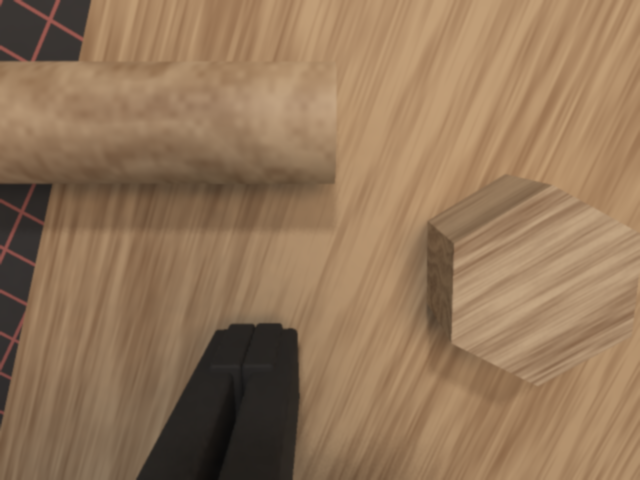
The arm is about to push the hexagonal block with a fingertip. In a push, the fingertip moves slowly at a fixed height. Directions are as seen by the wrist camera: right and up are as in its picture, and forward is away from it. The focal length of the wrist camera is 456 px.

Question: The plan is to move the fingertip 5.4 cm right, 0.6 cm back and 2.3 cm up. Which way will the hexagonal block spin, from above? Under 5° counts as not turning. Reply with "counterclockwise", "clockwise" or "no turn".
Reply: no turn
